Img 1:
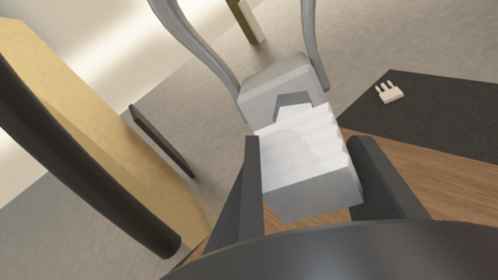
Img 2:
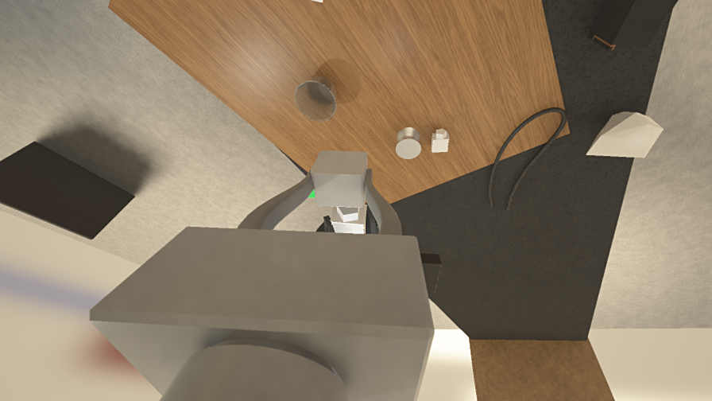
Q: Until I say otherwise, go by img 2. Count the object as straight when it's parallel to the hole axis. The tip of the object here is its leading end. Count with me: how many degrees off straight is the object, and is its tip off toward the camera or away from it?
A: 14 degrees, toward the camera.
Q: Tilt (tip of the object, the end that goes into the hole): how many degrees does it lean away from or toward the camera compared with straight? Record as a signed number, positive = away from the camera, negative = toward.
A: -14°
